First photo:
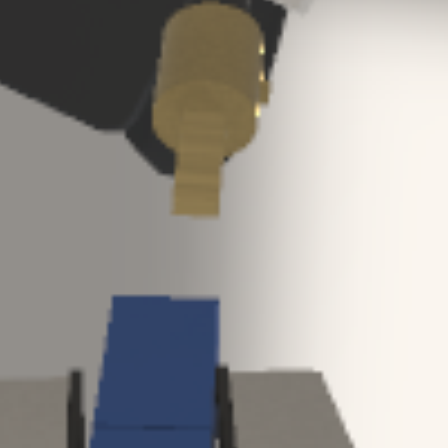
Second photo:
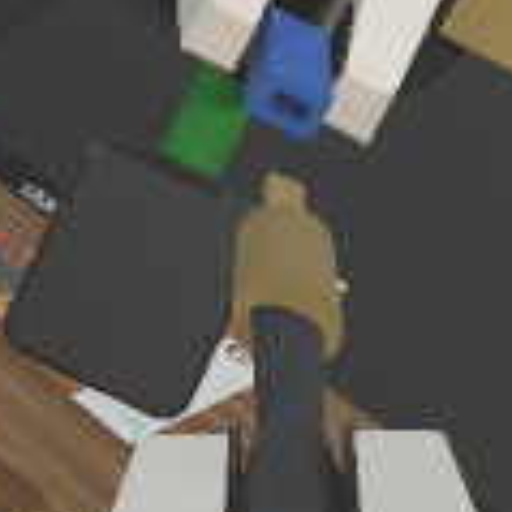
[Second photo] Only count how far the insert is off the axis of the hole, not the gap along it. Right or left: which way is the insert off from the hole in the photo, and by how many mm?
Left, 1 mm

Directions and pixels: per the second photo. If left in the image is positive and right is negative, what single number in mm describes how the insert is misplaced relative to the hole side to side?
+1 mm

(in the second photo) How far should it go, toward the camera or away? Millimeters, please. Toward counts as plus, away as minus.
+5 mm
